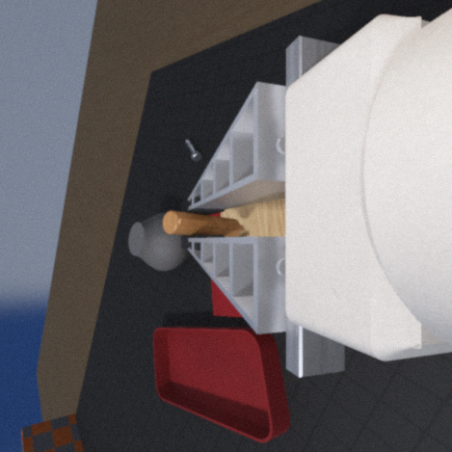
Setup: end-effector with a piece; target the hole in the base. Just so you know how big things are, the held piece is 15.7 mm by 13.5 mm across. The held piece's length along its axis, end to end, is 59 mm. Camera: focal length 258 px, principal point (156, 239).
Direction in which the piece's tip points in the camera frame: [0.81, 0.03, 0.59]
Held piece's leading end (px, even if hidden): (233, 228)
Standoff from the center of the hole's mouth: 21 mm
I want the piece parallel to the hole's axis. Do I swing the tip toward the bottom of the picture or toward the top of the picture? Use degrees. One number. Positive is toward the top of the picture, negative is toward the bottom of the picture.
-2
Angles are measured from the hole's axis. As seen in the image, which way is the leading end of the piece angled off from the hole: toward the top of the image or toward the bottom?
top
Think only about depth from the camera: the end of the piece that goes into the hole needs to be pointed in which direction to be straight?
Toward the camera
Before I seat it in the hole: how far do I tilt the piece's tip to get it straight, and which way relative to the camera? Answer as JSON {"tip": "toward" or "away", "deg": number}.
{"tip": "toward", "deg": 5}
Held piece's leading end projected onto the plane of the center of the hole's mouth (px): (252, 231)
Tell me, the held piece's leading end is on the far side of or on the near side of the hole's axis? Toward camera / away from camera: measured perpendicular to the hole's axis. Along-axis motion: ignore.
Near side
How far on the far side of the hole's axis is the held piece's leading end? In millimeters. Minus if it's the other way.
-12
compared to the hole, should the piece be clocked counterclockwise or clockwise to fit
counterclockwise
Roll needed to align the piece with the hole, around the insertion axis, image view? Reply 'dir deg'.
ccw 11
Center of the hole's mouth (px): (239, 234)
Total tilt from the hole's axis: 5 degrees
